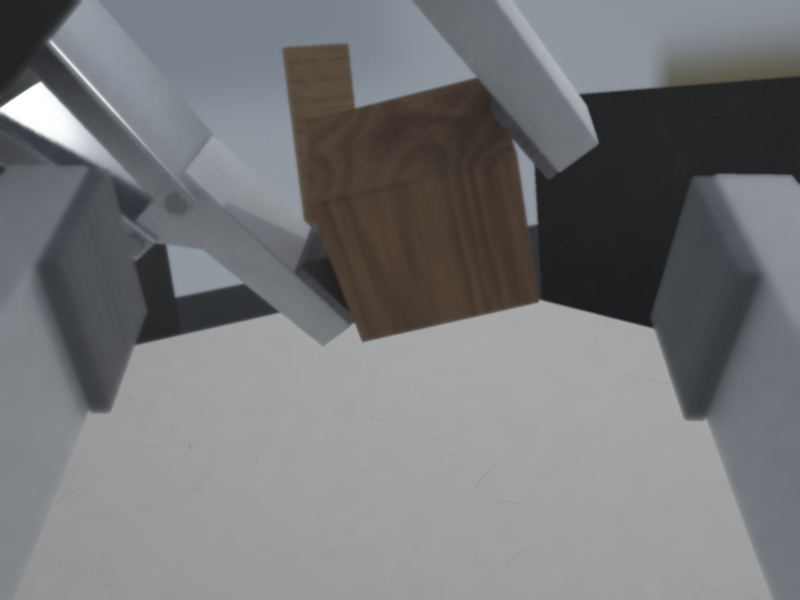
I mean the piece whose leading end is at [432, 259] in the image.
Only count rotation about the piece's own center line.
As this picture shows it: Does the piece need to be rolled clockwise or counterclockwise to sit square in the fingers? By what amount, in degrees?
30° counterclockwise
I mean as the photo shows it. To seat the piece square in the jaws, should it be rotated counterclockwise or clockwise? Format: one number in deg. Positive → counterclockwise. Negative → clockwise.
30
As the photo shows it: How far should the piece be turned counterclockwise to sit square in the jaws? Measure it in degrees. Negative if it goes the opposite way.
30
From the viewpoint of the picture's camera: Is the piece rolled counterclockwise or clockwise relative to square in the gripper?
clockwise
